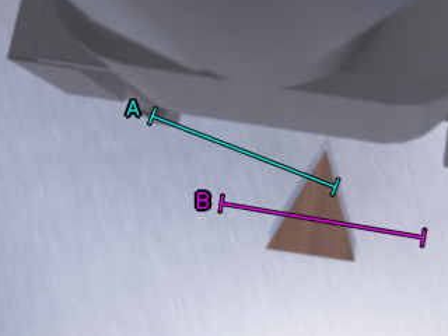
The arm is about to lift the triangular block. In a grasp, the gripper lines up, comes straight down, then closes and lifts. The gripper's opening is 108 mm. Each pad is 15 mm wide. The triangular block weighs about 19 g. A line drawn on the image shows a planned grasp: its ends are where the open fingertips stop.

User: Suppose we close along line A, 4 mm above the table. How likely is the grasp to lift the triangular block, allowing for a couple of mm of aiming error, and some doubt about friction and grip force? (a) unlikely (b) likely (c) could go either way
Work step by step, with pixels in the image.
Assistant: Open fingertips: (152, 116) and (335, 187)
Way in: a finger hits the triangular block at (330, 199).
Answer: a
